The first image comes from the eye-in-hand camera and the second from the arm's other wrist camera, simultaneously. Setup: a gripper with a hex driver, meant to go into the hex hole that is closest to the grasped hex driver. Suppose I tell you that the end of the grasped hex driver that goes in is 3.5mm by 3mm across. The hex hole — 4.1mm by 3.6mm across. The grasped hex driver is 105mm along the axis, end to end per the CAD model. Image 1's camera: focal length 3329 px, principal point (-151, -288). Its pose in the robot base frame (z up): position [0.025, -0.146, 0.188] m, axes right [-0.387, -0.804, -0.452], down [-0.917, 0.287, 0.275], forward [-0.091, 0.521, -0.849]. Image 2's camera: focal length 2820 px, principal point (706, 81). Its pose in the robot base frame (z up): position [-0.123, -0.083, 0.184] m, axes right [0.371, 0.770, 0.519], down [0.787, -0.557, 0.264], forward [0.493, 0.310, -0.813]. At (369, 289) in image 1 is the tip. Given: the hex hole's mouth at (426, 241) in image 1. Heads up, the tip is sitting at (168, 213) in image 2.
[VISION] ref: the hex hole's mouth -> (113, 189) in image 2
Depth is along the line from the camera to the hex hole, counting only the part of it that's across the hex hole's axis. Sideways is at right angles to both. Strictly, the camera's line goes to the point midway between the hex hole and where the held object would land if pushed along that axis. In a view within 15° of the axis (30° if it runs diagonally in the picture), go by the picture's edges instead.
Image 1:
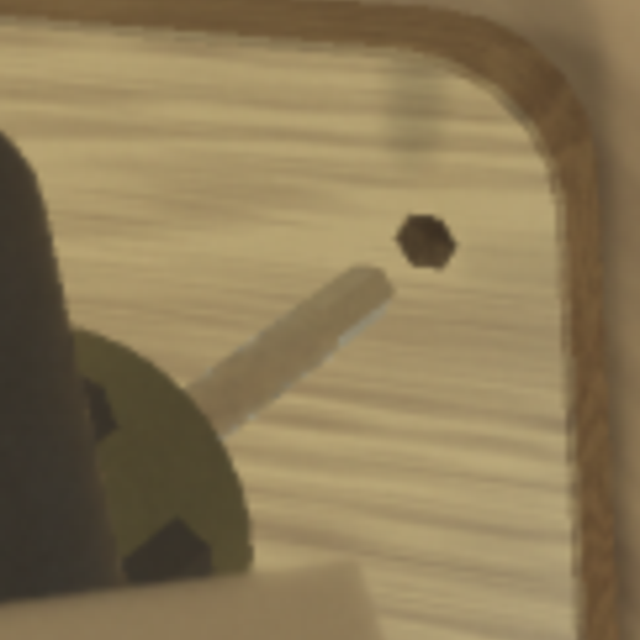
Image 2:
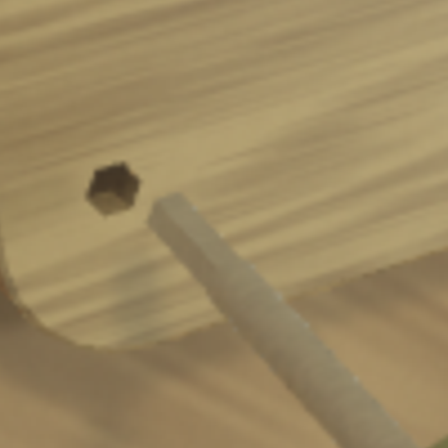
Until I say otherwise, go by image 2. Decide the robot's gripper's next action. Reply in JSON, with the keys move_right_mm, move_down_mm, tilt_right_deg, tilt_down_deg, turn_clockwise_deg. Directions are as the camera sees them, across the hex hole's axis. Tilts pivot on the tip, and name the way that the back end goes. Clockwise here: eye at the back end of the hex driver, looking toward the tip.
{"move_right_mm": -1.3, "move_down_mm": 0.3, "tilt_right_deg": -2, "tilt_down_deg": -10, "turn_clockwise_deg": 0}
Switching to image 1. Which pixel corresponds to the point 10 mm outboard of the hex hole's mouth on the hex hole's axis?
(374, 311)
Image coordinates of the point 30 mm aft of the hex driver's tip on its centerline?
(172, 437)
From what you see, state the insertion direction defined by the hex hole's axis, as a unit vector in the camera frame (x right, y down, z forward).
[0.45, -0.28, 0.85]
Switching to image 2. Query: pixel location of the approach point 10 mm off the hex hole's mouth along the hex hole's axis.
(166, 234)
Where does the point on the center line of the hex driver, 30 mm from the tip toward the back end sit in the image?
(373, 441)
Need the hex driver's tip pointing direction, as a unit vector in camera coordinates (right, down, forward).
[-0.54, -0.41, 0.73]
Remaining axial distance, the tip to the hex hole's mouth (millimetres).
7.0 mm
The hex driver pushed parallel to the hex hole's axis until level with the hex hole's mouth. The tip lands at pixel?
(131, 182)
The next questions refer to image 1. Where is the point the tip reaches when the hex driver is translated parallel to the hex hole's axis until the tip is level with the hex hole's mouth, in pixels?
(405, 241)
